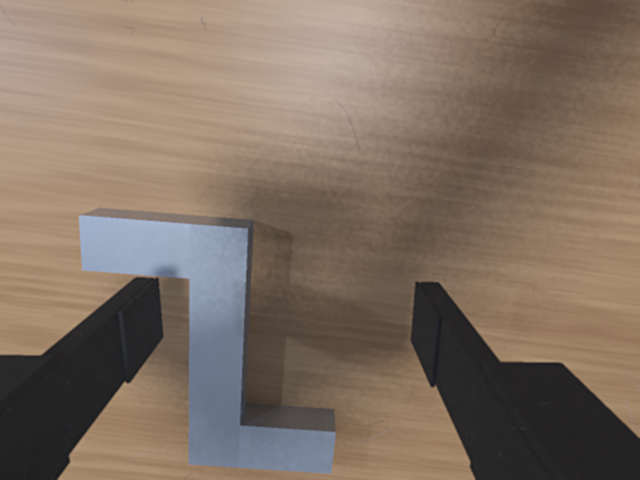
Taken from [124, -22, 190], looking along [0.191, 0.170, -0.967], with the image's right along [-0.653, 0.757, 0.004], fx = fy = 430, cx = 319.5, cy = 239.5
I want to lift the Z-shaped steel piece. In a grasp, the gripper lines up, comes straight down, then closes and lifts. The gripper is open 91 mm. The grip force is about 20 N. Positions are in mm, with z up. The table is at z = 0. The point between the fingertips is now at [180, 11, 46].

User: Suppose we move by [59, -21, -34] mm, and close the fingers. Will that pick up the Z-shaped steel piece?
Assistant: Yes

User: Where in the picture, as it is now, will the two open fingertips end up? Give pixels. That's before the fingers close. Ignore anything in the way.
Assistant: [74, 341] and [274, 344]

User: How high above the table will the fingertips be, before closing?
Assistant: 12 mm
